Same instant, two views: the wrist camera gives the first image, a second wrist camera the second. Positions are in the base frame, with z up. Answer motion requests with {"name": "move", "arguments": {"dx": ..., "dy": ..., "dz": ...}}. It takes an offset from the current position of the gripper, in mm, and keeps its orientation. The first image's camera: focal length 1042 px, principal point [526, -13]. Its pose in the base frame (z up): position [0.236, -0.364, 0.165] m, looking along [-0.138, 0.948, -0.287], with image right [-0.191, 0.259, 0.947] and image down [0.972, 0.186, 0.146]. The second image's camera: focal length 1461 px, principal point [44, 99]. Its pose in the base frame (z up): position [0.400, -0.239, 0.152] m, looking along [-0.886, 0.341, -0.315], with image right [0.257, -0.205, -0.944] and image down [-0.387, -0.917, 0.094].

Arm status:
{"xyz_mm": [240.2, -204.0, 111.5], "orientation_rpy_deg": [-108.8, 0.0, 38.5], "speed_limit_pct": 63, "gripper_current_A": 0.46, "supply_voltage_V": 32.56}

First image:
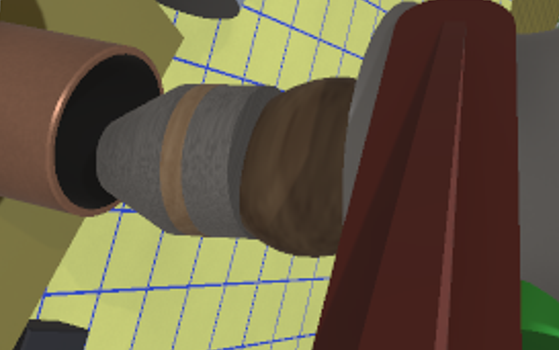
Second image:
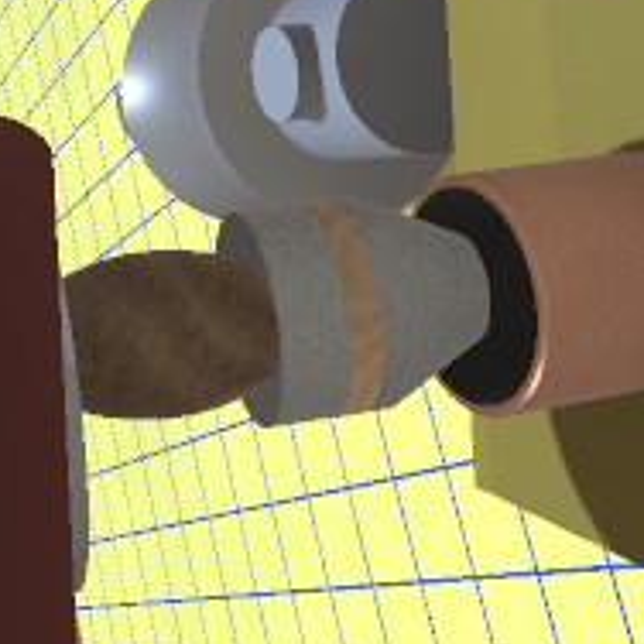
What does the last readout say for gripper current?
0.46 A
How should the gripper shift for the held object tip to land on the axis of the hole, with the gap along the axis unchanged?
{"name": "move", "arguments": {"dx": -3.8, "dy": -0.3, "dz": 0.0}}
